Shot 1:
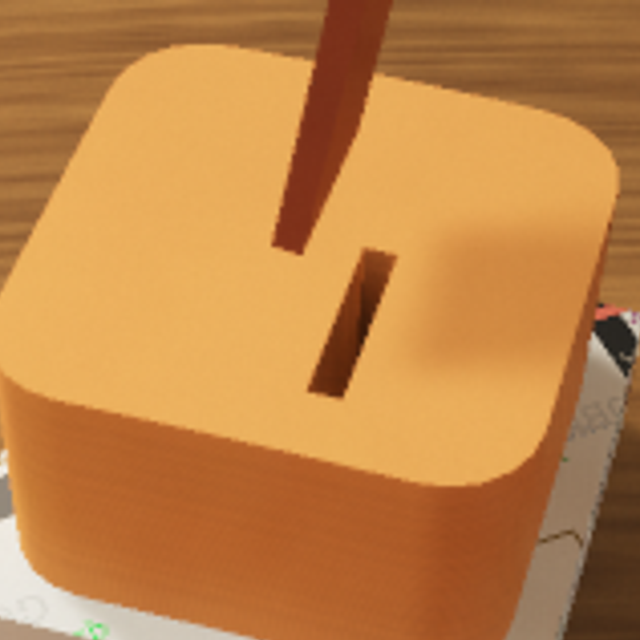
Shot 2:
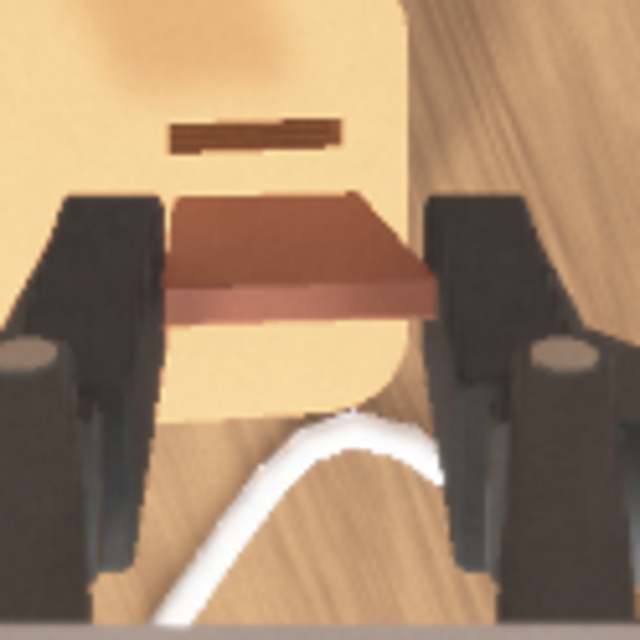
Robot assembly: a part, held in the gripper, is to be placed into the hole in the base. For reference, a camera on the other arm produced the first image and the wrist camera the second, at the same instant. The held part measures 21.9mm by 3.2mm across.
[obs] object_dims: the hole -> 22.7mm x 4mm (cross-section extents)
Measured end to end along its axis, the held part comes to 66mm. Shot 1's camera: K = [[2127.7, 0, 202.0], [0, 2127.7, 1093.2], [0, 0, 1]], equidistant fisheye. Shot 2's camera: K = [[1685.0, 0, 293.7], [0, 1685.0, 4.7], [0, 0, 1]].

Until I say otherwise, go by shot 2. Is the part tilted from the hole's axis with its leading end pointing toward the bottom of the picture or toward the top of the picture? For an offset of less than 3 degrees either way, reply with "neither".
down
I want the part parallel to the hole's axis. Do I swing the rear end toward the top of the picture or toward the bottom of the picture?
down
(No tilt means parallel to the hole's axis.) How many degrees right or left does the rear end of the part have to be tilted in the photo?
5° right.
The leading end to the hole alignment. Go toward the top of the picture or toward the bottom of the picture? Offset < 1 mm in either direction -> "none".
up
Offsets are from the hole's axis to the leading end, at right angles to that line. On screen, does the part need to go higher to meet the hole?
Yes
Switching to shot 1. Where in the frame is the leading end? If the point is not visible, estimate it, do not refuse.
[316, 187]
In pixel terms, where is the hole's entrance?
[353, 321]
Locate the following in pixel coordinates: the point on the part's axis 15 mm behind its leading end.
[344, 75]
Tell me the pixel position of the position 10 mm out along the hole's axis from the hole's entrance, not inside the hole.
[357, 255]
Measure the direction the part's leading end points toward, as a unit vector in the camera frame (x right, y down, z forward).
[-0.14, 0.41, 0.90]
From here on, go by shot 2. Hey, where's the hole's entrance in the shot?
[256, 136]
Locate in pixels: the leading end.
[266, 207]
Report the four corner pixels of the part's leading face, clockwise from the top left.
[173, 197], [358, 191], [358, 218], [173, 224]
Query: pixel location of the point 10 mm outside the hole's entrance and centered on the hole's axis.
[266, 153]
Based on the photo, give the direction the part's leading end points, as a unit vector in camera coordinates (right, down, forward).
[-0.06, 0.01, 1.00]
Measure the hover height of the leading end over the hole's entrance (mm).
17.6
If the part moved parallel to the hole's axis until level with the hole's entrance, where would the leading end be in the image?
[249, 173]
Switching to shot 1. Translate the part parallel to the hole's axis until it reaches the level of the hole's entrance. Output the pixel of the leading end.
[312, 305]
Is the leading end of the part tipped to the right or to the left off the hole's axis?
left
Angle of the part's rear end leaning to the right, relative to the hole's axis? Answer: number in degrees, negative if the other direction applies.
9
